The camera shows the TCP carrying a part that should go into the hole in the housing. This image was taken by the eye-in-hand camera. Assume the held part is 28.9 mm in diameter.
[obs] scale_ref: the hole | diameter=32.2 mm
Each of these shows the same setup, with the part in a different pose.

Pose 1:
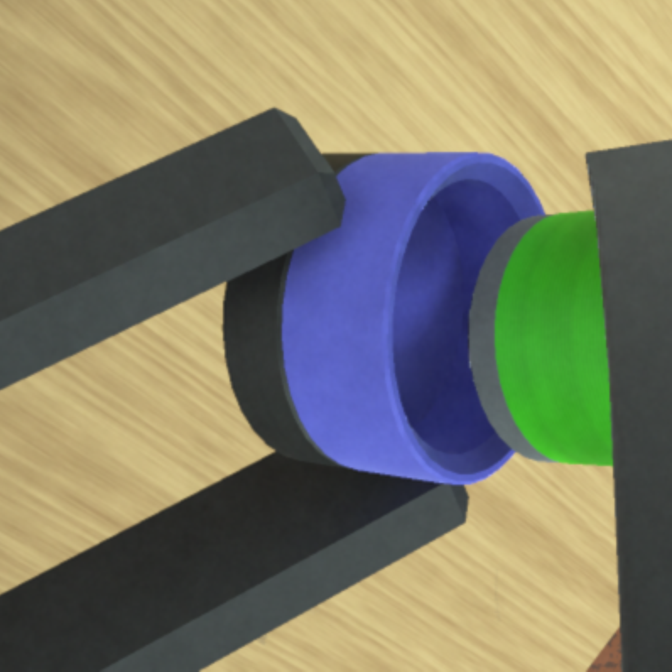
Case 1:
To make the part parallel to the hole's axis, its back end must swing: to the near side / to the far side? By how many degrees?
8.9° to the far side
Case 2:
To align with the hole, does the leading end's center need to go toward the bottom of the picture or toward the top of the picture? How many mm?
2 mm up
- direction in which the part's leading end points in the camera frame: [-0.77, 0.15, 0.62]

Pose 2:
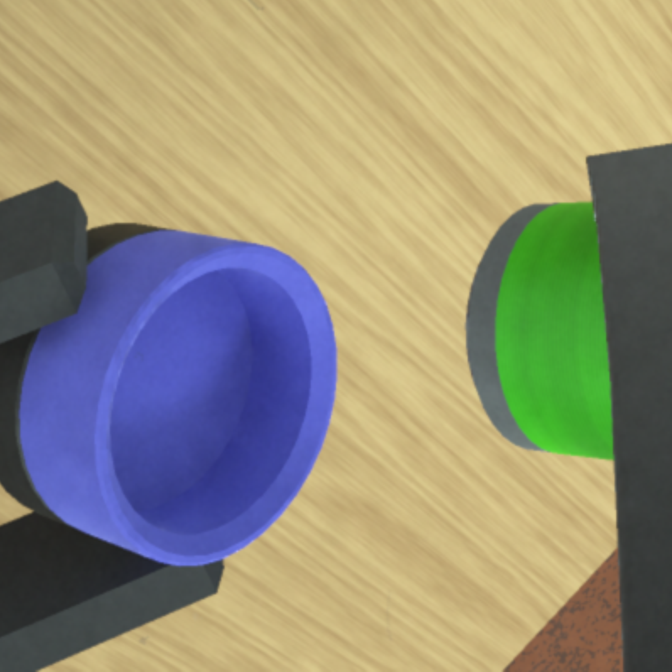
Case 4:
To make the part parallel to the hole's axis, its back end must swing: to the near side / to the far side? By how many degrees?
3.1° to the far side
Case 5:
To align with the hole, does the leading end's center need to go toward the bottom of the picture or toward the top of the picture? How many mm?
17 mm down
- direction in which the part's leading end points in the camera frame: [-0.80, 0.08, 0.59]

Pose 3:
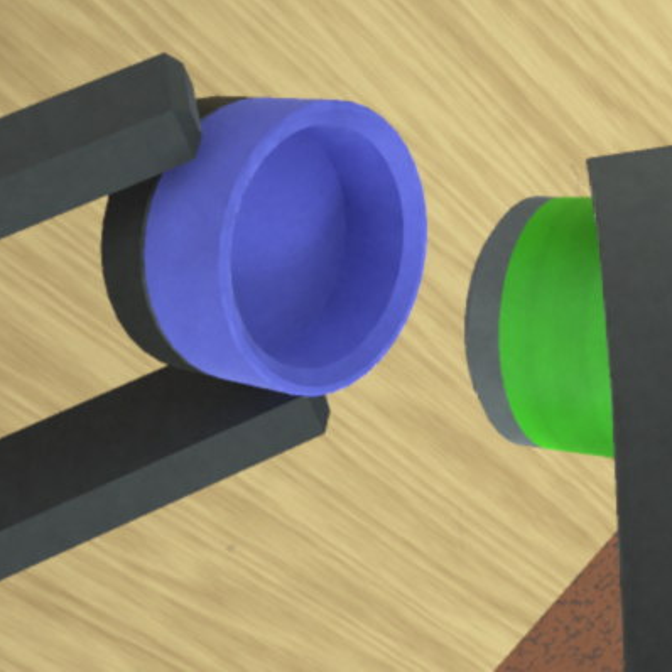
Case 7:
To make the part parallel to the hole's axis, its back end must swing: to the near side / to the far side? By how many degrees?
4.6° to the near side
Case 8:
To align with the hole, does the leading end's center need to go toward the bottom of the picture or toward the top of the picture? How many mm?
5 mm up
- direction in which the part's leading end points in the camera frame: [-0.86, 0.04, 0.51]

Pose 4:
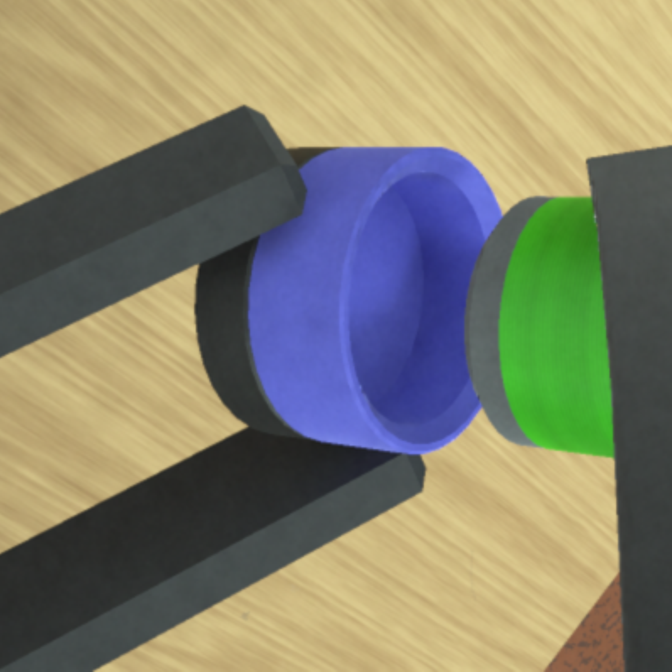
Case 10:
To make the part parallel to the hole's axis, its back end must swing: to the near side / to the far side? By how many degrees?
0.0°
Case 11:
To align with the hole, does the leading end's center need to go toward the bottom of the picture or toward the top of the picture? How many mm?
2 mm up
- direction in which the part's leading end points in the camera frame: [-0.86, 0.04, 0.51]

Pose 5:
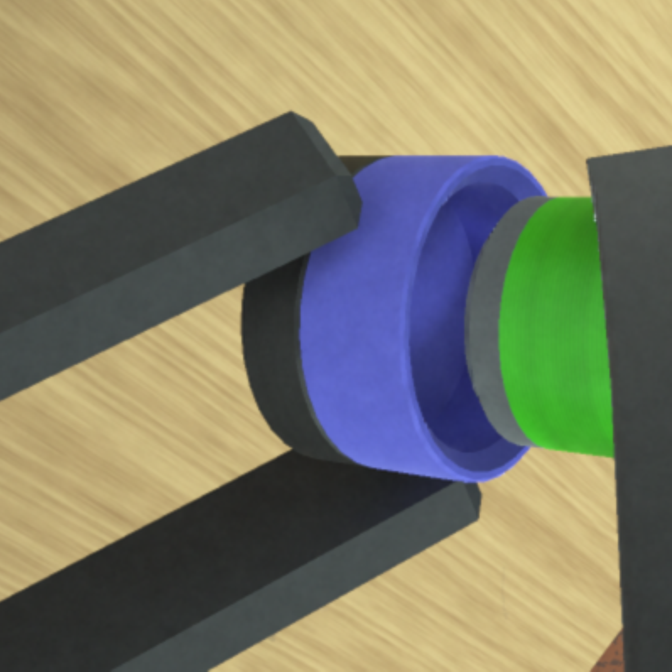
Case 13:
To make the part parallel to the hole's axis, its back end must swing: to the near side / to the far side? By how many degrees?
0.0°
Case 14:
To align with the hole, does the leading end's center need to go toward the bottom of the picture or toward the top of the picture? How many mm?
0 mm
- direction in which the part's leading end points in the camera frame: [-0.86, 0.04, 0.51]

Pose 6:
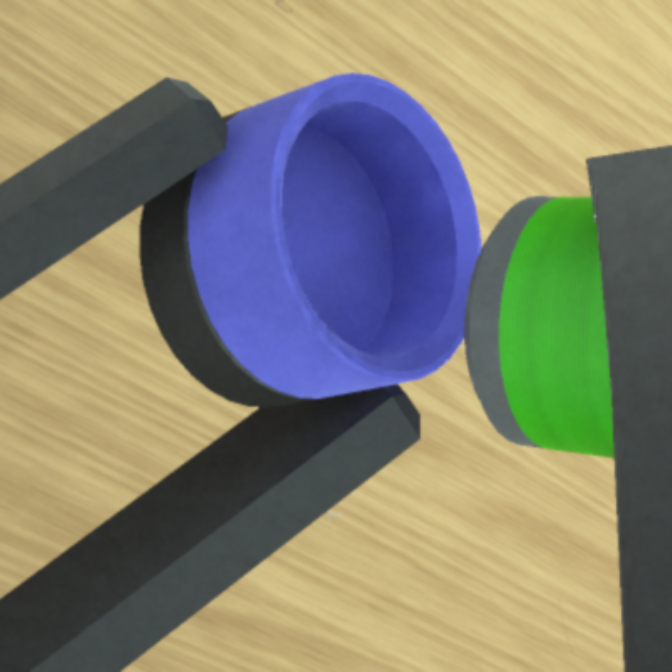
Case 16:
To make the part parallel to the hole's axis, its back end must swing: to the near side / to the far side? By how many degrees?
2.5° to the near side
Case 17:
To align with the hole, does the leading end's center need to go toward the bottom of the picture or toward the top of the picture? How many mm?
15 mm up
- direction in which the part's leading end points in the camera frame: [-0.86, 0.04, 0.51]

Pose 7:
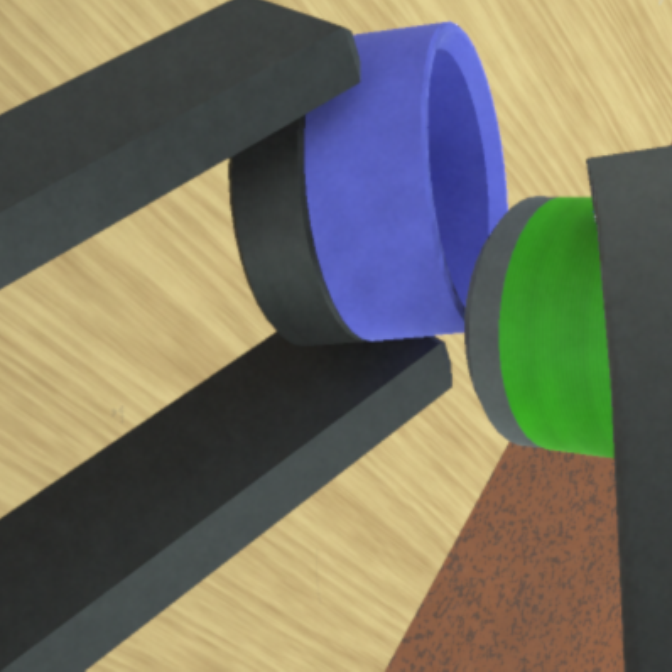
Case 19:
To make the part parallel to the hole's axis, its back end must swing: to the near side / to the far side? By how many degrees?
18.1° to the far side
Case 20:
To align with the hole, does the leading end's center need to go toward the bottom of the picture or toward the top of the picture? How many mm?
18 mm up
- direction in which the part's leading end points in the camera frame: [-0.86, 0.04, 0.51]

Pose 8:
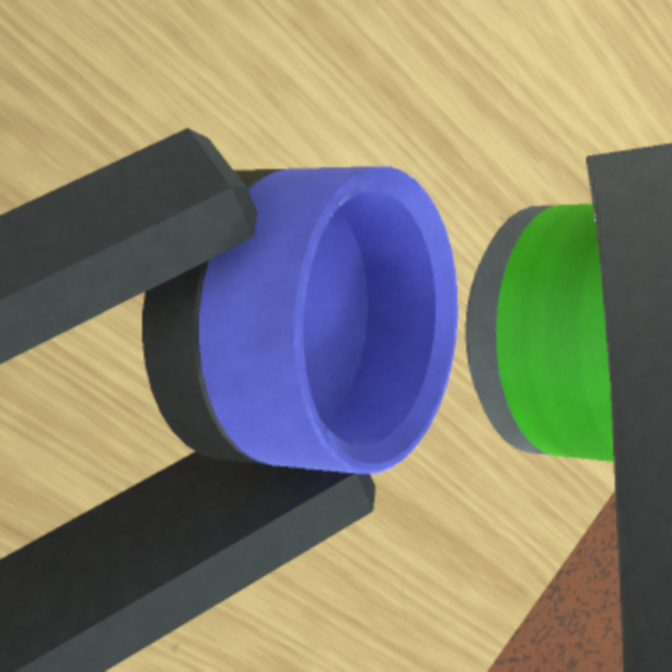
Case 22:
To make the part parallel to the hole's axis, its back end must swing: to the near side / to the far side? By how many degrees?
8.9° to the far side
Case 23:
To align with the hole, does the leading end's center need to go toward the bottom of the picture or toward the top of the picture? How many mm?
1 mm up
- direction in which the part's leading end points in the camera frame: [-0.82, 0.09, 0.57]
